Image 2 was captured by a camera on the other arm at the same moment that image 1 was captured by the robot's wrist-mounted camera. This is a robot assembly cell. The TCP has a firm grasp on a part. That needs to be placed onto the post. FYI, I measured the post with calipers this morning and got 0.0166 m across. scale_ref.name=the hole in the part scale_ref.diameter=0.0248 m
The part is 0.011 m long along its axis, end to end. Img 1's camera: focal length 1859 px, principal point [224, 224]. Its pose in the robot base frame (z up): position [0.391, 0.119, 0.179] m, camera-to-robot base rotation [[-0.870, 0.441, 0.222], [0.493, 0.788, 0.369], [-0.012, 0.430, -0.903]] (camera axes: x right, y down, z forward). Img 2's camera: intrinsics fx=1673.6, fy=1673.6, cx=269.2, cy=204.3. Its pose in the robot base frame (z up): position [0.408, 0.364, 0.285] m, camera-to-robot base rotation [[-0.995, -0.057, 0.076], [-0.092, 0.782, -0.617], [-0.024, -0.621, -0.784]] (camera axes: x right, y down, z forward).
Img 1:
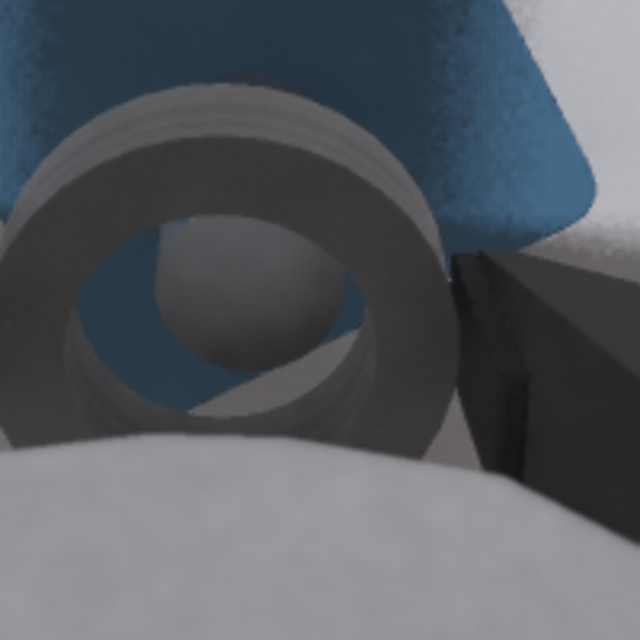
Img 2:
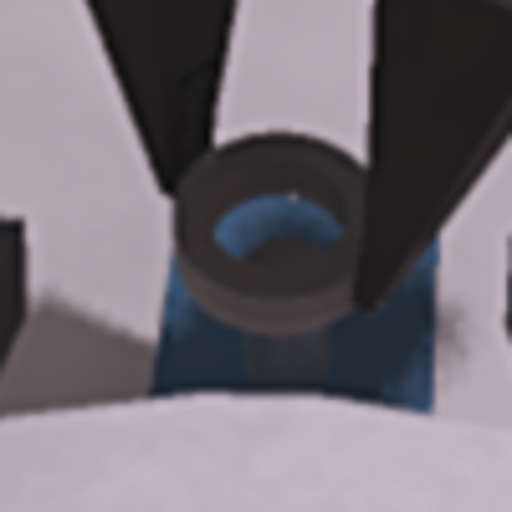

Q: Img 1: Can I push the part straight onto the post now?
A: Yes. It's lined up and straight, so slide it straight on.
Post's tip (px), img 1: [250, 288]
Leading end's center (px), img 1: [221, 291]
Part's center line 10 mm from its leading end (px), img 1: [220, 349]
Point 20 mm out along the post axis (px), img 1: [250, 408]
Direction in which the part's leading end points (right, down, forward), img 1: [0.00, -0.43, 0.90]
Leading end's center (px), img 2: [278, 249]
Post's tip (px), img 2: [284, 272]
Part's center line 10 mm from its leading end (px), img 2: [277, 215]
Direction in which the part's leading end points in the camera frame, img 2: [0.02, 0.62, 0.79]
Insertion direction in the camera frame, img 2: [0.02, 0.62, 0.78]
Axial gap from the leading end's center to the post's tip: 3.6 mm
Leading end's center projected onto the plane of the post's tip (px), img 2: [278, 260]
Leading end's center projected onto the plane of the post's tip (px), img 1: [221, 272]

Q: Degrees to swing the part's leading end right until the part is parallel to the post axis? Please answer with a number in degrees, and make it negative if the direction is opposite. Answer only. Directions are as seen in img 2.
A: 0.3
